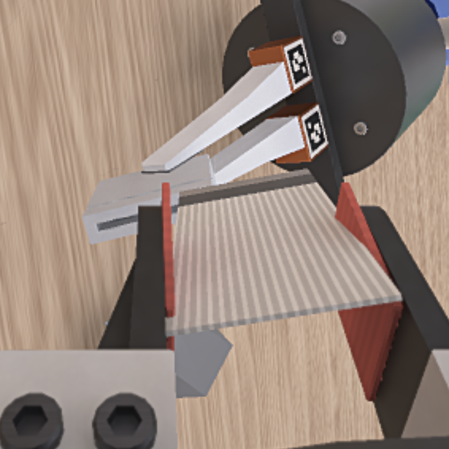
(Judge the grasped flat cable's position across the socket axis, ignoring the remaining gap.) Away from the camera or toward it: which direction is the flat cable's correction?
Away from the camera.

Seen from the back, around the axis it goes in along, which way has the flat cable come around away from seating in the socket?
Clockwise

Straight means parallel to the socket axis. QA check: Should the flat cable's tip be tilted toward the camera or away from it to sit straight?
The tip should be tilted 3° toward the camera.

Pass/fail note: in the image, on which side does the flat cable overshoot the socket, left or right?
Right

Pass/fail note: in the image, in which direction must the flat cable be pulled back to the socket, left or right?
Left

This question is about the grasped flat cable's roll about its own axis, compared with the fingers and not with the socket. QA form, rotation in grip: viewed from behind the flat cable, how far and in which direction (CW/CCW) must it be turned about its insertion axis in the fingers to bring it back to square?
12° CW

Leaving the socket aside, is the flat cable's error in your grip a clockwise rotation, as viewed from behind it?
No

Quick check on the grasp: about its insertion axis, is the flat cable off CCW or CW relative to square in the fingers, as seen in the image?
CCW
